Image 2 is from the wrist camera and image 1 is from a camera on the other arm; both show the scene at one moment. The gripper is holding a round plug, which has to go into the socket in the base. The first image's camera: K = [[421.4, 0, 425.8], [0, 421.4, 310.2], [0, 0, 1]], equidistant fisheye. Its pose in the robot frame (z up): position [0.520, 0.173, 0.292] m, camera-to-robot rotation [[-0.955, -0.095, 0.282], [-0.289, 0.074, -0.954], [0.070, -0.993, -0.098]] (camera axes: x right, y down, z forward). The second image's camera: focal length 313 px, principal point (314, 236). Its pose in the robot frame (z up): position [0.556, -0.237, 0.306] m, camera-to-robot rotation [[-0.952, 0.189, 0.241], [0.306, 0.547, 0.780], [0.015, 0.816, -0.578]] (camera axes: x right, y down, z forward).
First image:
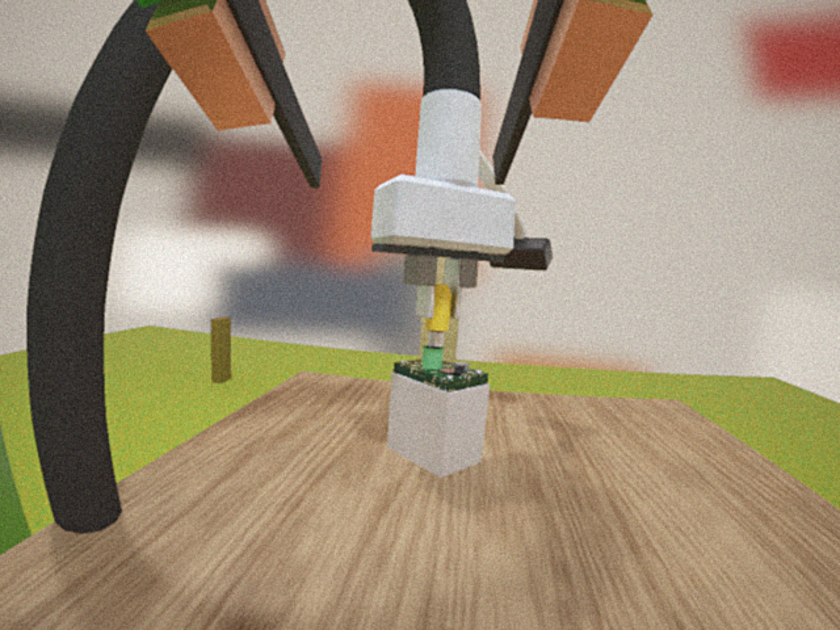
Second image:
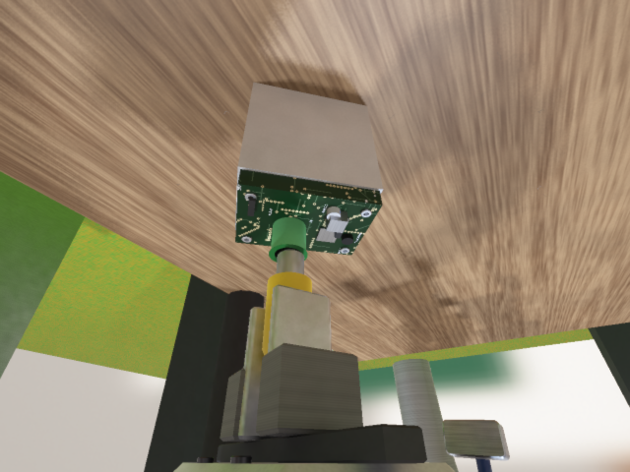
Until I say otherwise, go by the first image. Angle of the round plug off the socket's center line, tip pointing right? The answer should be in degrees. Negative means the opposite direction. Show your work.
Tip at (435, 347)
30 mm back along its center line: (438, 307)
If it were straight, that would be at (438, 307)
The difference has a component of 0.1 px right
At about 1.34 px/mm, that's 0.1 / 1.34 = 0.1 mm
Its back end leans asin(0.1 / 30) = 0° that way
So: 0
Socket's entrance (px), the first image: (433, 347)
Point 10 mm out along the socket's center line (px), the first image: (434, 334)
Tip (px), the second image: (291, 253)
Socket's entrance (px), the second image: (288, 254)
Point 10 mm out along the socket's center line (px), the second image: (287, 275)
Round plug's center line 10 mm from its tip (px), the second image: (290, 274)
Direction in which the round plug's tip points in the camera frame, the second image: [-0.01, -0.81, 0.58]
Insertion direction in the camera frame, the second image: [-0.02, -0.82, 0.58]
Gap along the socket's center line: 0.2 mm
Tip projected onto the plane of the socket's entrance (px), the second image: (291, 253)
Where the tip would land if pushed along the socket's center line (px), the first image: (435, 347)
